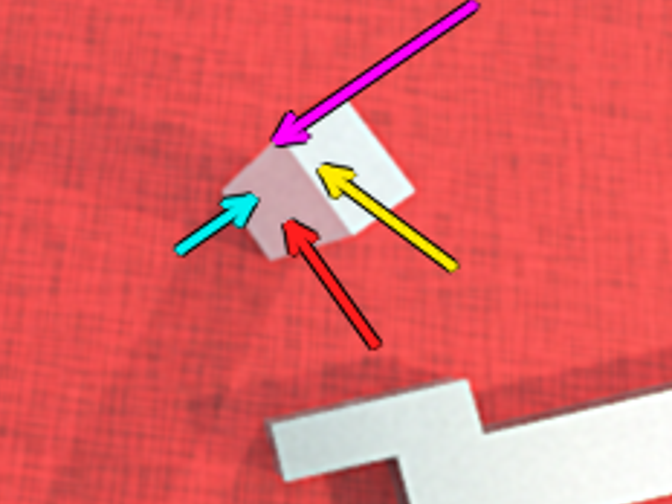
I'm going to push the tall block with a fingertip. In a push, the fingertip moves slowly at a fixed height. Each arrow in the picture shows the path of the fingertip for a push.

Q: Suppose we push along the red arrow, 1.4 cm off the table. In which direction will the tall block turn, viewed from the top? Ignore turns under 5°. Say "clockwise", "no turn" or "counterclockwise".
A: no turn
